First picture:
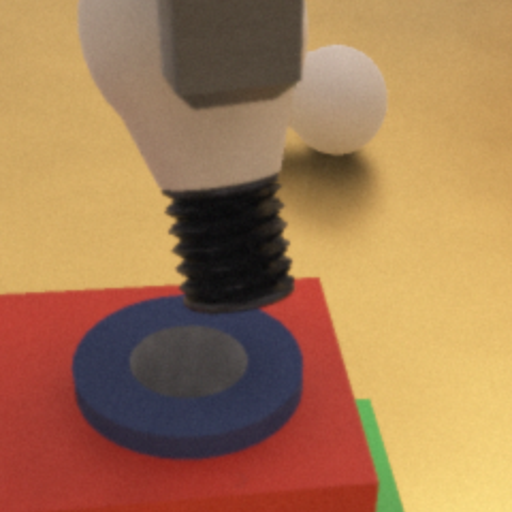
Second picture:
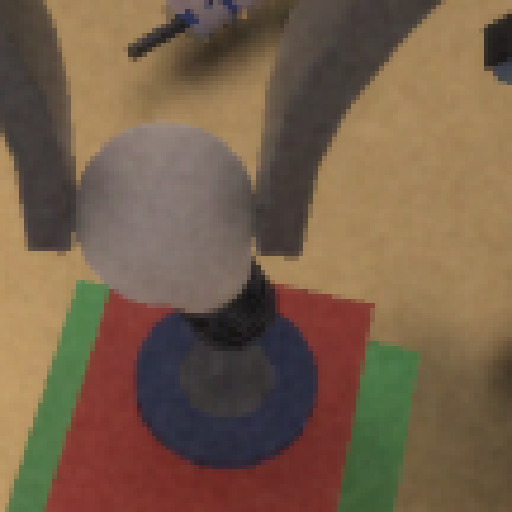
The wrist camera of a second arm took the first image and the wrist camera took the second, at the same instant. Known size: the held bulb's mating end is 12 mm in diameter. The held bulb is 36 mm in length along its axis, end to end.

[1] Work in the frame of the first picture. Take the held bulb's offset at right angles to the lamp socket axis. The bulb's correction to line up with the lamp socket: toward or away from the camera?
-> Toward
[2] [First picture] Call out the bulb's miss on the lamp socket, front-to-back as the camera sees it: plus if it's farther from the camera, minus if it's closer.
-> +0.8 mm
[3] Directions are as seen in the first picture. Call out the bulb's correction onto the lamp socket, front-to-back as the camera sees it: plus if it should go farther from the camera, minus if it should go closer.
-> -0.8 mm
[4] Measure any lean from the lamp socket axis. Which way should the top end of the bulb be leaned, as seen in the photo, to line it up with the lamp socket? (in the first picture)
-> Right
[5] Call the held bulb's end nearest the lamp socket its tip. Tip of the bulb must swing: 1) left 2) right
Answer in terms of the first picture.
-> 1
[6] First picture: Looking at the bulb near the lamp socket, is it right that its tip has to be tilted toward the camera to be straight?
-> No
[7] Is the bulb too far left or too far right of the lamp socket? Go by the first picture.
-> right
